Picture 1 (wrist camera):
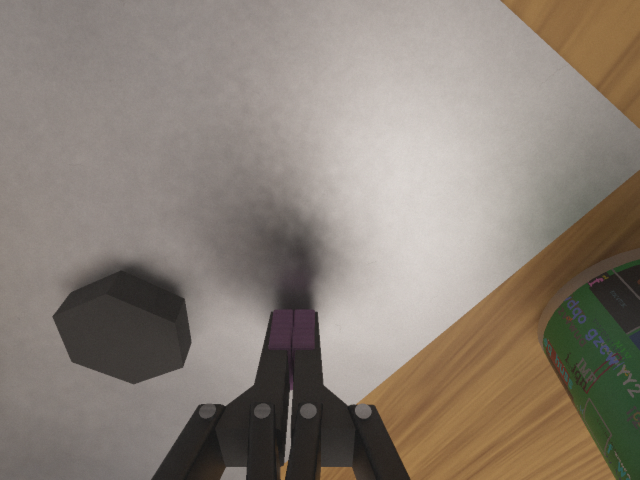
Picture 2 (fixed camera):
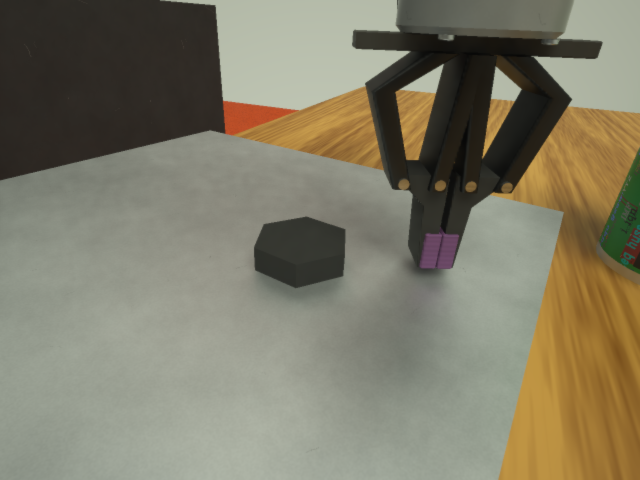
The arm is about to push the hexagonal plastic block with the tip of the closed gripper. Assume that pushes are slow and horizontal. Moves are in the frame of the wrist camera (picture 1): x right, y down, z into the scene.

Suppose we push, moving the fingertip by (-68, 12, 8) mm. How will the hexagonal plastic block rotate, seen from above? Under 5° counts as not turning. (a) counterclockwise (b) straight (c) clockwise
c
